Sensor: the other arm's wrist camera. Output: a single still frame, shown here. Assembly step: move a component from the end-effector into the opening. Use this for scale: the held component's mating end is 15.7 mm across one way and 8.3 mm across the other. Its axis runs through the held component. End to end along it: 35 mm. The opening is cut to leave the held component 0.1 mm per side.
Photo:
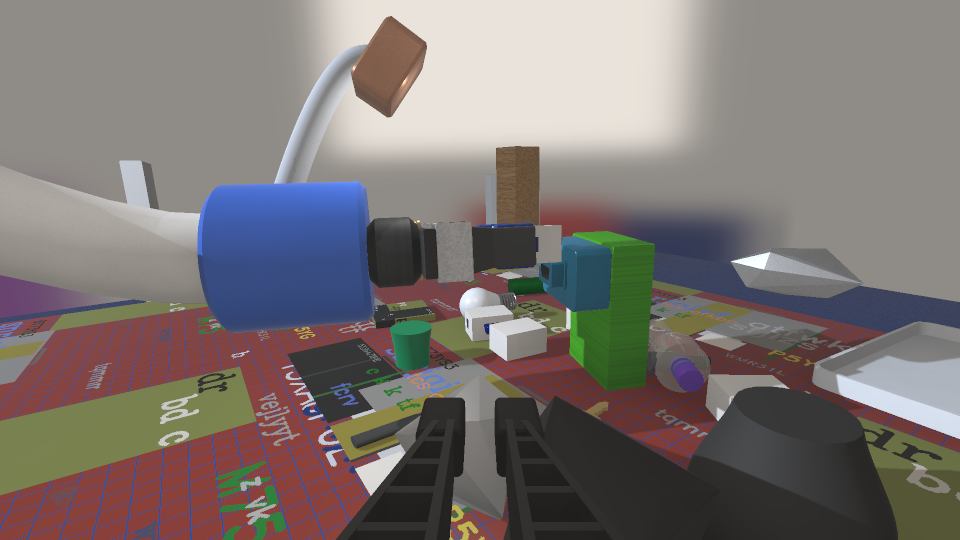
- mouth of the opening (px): (544, 271)
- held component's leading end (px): (557, 242)
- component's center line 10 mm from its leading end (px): (542, 242)
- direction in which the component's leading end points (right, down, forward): [0.94, -0.05, 0.32]
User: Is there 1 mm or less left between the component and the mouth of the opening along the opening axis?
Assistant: yes
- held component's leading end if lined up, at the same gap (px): (543, 272)
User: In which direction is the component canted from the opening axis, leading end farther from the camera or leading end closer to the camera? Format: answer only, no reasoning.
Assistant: farther
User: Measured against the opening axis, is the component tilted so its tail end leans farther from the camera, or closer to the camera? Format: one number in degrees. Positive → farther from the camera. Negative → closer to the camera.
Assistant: -8
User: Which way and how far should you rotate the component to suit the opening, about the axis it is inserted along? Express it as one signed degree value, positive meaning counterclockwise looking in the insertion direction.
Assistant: -7°
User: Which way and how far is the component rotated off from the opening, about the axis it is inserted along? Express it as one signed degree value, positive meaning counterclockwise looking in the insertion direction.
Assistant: +7°
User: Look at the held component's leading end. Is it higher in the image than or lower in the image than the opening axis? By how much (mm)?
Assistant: higher, 18.0 mm
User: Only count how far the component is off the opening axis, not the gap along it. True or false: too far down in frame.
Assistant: False
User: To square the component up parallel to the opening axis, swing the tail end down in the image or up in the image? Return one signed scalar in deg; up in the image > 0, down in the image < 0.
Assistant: -1
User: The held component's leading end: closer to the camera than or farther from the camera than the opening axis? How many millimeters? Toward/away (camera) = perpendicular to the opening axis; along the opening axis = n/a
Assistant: closer, 27.4 mm
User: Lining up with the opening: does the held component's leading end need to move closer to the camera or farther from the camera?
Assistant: farther
